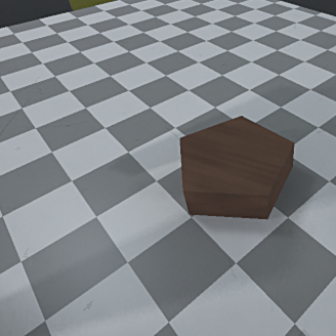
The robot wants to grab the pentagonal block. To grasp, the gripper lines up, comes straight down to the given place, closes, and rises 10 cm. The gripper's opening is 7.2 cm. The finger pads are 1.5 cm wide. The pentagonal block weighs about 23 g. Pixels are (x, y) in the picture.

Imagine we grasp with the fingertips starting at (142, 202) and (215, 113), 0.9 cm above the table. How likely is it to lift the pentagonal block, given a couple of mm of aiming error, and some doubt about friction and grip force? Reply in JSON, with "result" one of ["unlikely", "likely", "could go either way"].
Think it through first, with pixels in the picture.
Way in: clear.
The fingers overlap it by 0.8 cm from their tips.
They meet a corner or a slope.
That's too steep for friction to hold.
Answer: {"result": "unlikely"}
